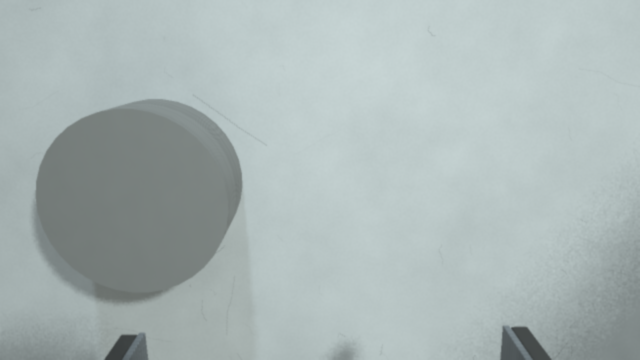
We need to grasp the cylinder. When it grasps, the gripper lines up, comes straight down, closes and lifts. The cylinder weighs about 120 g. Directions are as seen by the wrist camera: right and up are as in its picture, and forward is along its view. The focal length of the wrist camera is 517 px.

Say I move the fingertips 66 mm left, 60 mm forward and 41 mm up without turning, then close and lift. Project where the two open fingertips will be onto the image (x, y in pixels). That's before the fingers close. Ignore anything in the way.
[30, 196] and [278, 191]

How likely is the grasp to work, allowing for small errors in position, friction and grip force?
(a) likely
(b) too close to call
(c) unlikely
a
